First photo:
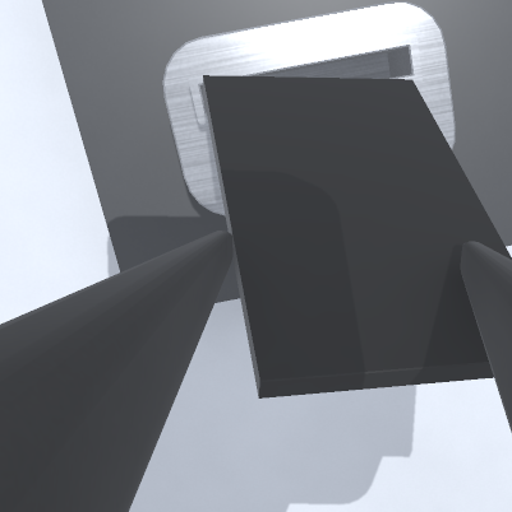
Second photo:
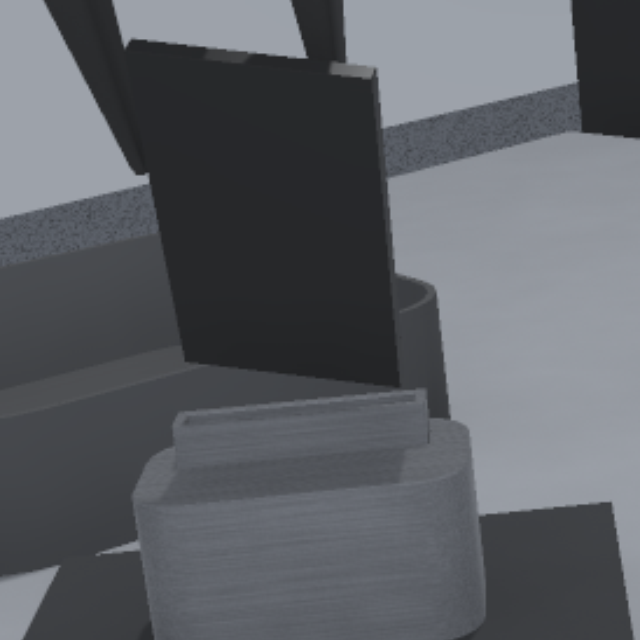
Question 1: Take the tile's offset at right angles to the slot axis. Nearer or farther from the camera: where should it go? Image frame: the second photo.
farther
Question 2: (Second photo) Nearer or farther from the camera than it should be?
nearer
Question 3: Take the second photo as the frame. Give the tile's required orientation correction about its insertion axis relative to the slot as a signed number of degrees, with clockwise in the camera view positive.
-13°
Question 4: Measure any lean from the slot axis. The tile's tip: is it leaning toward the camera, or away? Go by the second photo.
away
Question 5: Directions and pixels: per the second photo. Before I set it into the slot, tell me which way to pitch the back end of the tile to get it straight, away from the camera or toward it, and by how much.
Away from the camera by 30°
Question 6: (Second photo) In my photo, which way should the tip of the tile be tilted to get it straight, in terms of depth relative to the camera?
Toward the camera
